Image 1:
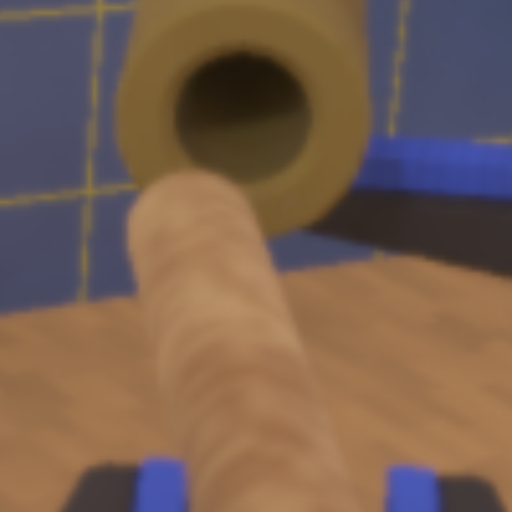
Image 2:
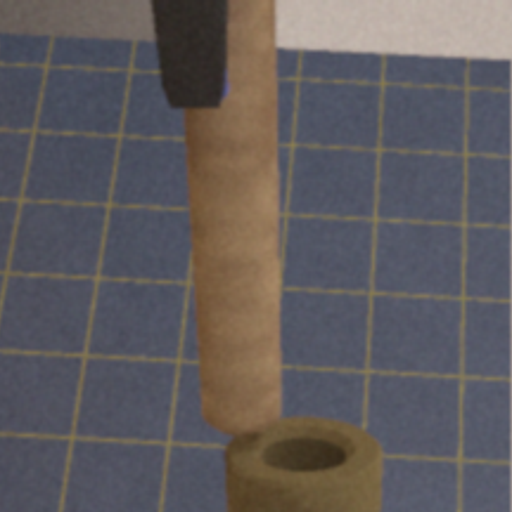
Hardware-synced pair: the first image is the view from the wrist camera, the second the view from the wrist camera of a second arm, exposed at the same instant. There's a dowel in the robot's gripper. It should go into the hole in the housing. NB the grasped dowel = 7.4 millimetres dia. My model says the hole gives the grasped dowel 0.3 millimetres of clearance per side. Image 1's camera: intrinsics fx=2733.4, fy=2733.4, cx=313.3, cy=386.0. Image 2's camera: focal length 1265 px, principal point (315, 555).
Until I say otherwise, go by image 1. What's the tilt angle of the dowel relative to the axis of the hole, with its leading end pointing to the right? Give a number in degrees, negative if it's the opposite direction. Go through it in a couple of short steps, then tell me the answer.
Leading end at (189, 225)
30 mm back along its center line: (255, 446)
If it were straight, that would be at (160, 447)
The difference has a component of 94.6 px to the right
At about 21.01 px/mm, that's 94.6 / 21.01 = 4.5 mm
Its rear end leans asin(4.5 / 30) = 9° that way, so its leading end points to the left
So: -9
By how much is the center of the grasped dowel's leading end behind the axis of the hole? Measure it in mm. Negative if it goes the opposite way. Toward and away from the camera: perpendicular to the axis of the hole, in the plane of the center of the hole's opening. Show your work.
Image 1: leading end at (189, 225), hole at (242, 123)
Image 2: leading end at (241, 420), hole at (303, 448)
Let g be the gap along the axis, d the offset away from image 1's camera, and s the offset to the right in image 1
s ≈ -2.3 mm
In image 1 it looks 6.2 mm out along the axis: 0.32 g + 0.95 d + 0.02 s = 6.2
In image 2 it looks 2.6 mm out along the axis: 0.9 g + 0.04 d - 0.44 s = 2.6
Solving: g = 1.5 mm, d = 6.1 mm
So: 6.1
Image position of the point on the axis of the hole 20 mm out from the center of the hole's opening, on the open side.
(230, 248)
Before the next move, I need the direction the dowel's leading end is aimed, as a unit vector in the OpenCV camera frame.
[-0.15, -0.40, 0.90]
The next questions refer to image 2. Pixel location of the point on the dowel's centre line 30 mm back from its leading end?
(230, 104)
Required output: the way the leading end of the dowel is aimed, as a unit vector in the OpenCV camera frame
[-0.01, 0.77, 0.64]
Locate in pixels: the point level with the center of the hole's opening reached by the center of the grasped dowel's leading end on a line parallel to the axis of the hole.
(242, 434)
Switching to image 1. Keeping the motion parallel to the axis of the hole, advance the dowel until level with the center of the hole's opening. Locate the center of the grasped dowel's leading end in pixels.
(190, 216)
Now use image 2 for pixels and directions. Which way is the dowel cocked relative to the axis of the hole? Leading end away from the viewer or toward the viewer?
Away
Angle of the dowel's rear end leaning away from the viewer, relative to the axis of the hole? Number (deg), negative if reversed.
-9
